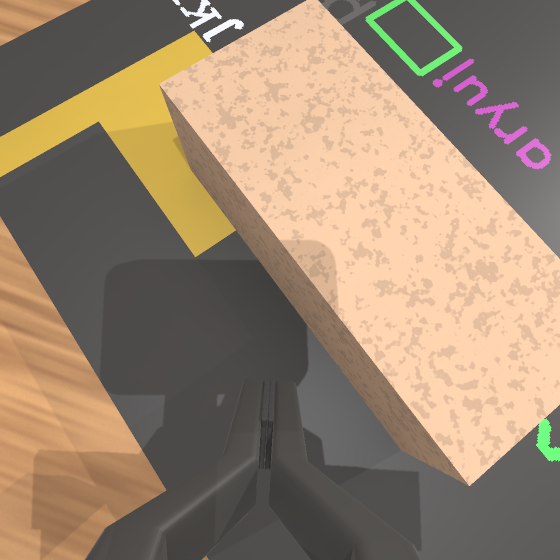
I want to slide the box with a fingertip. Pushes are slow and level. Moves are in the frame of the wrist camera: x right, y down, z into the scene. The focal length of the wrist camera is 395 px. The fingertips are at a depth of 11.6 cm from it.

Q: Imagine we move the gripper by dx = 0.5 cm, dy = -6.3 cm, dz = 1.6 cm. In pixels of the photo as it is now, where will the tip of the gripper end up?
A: (285, 199)

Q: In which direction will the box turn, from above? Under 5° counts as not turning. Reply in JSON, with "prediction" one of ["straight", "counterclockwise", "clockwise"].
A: {"prediction": "clockwise"}

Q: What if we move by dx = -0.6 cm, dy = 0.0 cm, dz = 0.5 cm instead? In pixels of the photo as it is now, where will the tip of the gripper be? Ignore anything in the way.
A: (247, 398)

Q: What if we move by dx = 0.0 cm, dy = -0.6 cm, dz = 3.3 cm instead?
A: (270, 360)

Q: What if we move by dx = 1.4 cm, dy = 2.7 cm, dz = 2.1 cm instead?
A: (309, 461)

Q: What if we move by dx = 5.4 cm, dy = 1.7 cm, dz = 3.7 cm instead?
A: (409, 416)
